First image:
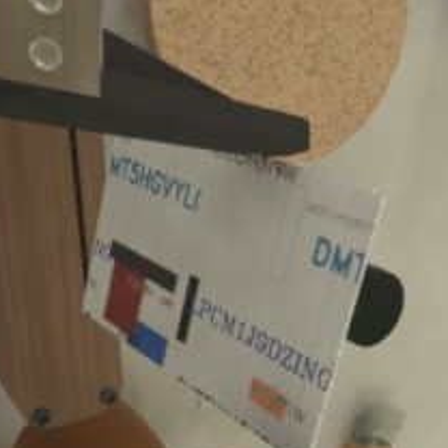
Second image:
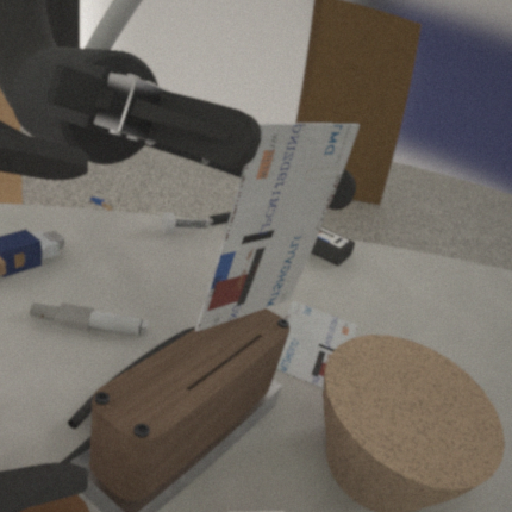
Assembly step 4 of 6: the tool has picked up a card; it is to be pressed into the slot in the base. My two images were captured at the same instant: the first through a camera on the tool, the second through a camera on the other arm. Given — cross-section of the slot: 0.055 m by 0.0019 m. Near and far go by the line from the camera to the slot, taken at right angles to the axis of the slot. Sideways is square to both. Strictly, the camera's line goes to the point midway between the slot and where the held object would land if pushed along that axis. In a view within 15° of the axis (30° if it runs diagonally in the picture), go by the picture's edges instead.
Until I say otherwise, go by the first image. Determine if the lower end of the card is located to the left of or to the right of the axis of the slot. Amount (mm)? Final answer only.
Left, 0.9 mm
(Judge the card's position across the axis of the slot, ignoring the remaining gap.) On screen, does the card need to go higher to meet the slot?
No
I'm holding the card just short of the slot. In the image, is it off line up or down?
up
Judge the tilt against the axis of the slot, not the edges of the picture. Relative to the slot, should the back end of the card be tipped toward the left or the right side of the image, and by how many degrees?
Toward the left side, 7 degrees
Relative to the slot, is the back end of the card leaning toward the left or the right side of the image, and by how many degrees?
Toward the right side, 7 degrees
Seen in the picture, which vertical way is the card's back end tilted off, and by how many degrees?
Down, 4°
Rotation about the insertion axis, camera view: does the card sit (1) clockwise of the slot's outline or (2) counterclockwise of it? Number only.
1
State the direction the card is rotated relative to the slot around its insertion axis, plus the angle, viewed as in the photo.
clockwise, 15°
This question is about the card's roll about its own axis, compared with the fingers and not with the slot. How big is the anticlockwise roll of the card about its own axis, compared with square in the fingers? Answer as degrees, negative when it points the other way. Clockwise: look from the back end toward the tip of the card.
1
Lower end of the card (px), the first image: (100, 213)
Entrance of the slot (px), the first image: (81, 226)
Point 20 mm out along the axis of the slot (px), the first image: (108, 244)
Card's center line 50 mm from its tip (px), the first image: (221, 275)
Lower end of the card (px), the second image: (246, 314)
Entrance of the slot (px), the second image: (227, 360)
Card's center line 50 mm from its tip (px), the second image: (283, 214)
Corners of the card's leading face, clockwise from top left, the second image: (197, 329), (286, 299), (287, 300), (199, 331)
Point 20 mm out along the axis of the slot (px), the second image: (237, 323)
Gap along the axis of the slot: 19.7 mm
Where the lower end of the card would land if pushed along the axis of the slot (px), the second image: (236, 350)
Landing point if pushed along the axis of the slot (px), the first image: (73, 197)
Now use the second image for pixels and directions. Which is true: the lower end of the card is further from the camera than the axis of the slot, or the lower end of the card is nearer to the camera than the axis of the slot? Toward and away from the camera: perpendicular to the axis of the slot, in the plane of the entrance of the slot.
Further
